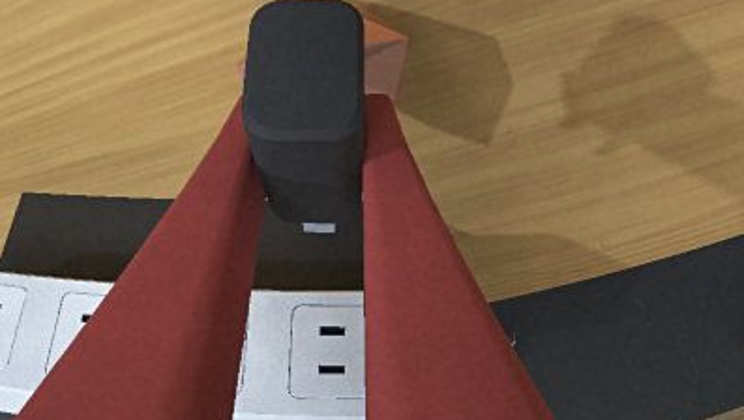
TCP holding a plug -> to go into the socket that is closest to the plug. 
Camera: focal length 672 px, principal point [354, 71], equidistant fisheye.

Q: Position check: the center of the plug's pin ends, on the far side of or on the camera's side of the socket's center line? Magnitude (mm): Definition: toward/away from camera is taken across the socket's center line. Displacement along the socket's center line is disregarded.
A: far side, 5.4 mm
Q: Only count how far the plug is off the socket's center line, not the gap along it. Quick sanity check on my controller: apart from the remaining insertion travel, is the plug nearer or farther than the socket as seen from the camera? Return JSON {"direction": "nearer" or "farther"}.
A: {"direction": "farther"}
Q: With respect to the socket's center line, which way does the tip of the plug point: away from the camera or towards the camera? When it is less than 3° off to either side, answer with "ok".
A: away
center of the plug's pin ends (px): [320, 201]
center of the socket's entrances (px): [332, 350]
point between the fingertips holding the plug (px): [316, 125]
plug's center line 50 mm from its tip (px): [306, 78]
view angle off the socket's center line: 22°
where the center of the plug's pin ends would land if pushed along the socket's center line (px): [331, 333]
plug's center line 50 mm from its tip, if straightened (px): [306, 19]
